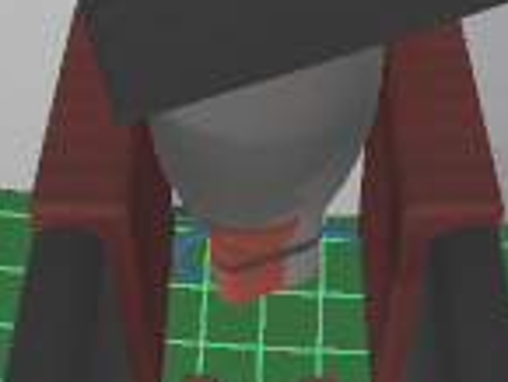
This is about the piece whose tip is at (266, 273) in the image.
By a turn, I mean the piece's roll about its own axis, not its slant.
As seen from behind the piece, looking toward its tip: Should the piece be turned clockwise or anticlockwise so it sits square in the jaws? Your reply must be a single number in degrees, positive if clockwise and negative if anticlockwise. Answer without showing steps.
20

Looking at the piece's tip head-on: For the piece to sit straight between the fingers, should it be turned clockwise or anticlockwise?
Anticlockwise
